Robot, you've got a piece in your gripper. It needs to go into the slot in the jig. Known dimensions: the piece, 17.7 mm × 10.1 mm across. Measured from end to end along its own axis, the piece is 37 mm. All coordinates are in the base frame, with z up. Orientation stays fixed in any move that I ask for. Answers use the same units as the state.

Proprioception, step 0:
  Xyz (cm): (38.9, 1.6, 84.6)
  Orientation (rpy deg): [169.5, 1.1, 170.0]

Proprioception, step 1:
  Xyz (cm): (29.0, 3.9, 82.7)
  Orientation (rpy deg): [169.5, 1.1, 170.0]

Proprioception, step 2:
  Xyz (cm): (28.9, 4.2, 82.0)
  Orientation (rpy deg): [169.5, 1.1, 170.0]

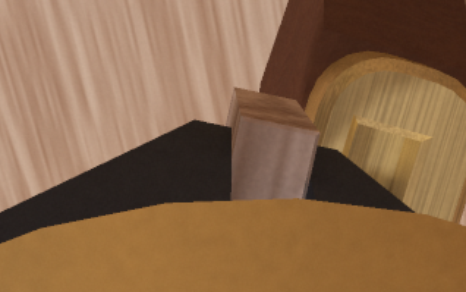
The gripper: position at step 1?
(29.0, 3.9, 82.7)
